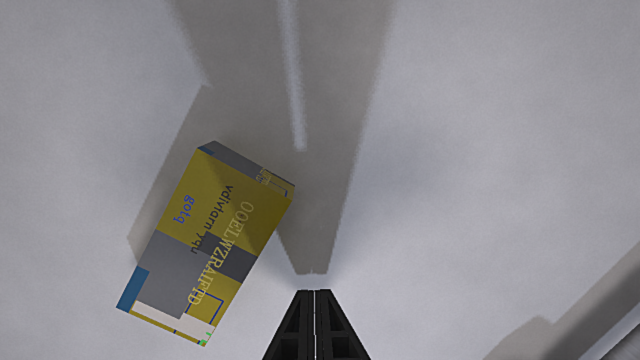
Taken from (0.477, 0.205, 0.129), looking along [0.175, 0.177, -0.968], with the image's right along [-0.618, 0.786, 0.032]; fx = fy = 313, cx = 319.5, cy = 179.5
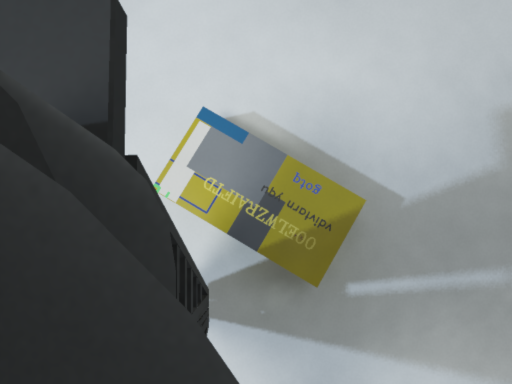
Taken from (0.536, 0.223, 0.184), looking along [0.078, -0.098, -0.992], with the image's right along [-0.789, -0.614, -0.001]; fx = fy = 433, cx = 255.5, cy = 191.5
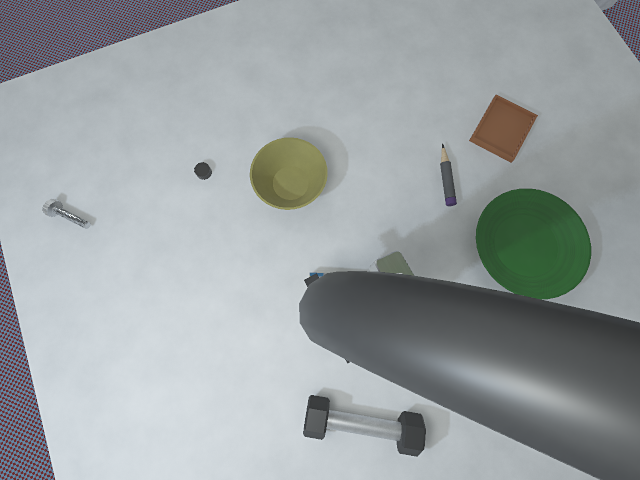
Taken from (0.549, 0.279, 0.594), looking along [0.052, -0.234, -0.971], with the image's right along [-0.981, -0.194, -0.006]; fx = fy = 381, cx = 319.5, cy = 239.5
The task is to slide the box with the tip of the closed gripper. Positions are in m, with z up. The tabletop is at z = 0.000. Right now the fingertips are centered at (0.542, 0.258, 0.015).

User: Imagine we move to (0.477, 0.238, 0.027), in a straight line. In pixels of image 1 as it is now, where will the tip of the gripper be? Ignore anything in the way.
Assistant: (388, 162)

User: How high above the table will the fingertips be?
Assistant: 0.027 m

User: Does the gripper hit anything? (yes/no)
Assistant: no
